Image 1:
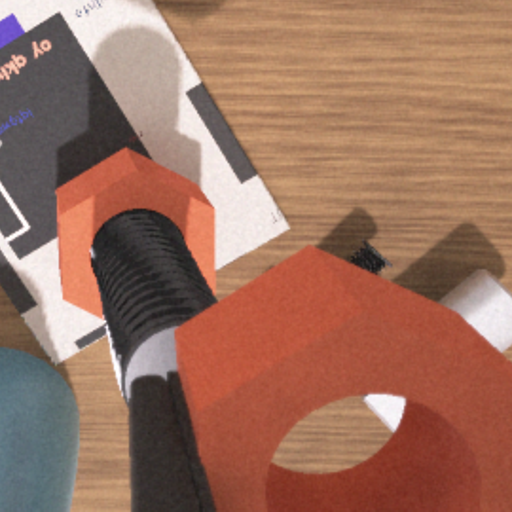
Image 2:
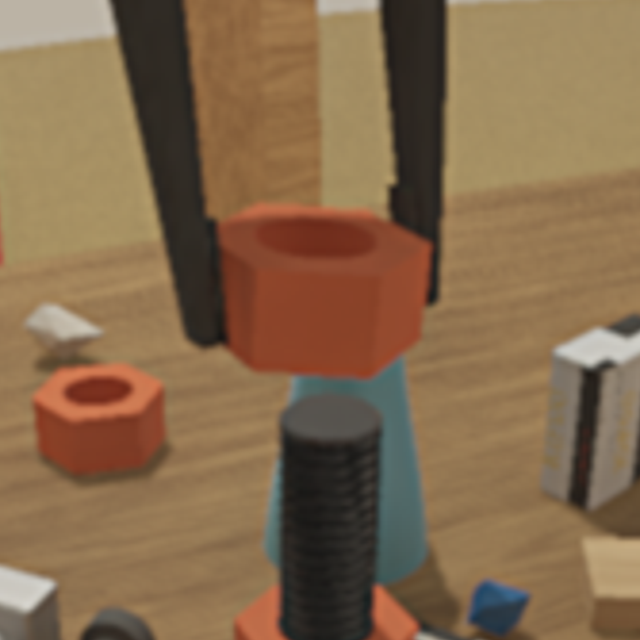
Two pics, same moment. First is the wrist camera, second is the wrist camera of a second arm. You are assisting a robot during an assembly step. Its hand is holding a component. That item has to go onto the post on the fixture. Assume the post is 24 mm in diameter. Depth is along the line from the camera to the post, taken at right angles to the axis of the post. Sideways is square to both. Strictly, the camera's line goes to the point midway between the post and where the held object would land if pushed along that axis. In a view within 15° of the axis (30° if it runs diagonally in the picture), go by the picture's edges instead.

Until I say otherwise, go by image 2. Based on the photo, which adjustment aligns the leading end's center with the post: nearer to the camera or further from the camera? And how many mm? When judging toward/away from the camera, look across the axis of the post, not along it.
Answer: further, 18.8 mm
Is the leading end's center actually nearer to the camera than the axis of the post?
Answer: yes
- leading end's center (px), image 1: (317, 394)
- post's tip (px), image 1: (185, 382)
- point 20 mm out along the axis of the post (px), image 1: (213, 456)
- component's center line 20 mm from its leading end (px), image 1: (371, 490)
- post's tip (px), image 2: (330, 415)
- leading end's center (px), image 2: (309, 334)
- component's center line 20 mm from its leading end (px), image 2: (316, 239)
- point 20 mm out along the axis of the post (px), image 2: (331, 331)
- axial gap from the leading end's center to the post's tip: 27.4 mm
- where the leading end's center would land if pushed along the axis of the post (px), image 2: (309, 456)
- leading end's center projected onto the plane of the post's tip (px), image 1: (258, 303)
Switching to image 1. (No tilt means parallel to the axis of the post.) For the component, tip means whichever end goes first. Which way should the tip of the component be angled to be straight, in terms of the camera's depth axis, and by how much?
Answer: Toward the camera, 3°
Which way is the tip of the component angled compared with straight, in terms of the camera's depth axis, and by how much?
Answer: Away from the camera, 3°
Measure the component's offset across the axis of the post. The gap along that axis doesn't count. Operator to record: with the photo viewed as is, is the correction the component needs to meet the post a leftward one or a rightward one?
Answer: Leftward
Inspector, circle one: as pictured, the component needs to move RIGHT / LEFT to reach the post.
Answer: Left
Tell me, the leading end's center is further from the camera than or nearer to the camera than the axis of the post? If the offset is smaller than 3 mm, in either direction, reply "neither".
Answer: nearer
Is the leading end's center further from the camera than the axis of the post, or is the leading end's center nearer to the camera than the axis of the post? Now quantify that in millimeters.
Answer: nearer, 7.9 mm
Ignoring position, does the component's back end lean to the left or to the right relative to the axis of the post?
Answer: left
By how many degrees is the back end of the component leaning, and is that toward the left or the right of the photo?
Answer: 3°, toward the left.
